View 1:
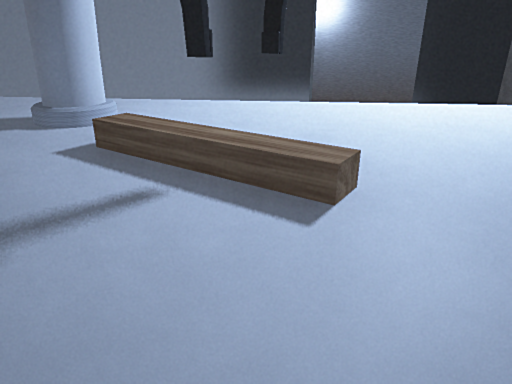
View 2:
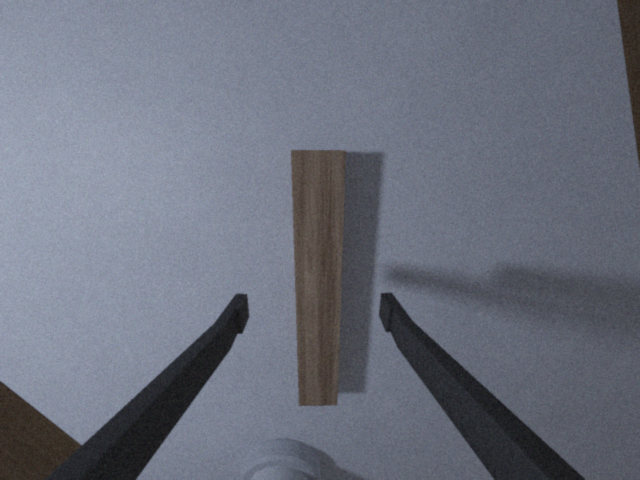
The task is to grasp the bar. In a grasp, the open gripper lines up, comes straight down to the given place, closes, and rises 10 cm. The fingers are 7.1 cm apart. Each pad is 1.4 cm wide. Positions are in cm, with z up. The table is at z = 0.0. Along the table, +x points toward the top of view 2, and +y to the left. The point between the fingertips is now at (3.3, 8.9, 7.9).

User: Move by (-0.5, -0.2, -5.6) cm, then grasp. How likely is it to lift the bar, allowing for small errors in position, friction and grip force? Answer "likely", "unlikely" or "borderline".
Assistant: borderline

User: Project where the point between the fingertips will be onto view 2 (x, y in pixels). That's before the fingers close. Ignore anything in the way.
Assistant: (317, 270)

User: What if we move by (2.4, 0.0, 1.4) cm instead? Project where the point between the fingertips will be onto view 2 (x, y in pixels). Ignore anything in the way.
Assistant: (314, 276)

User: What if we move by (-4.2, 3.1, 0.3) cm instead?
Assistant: (261, 370)
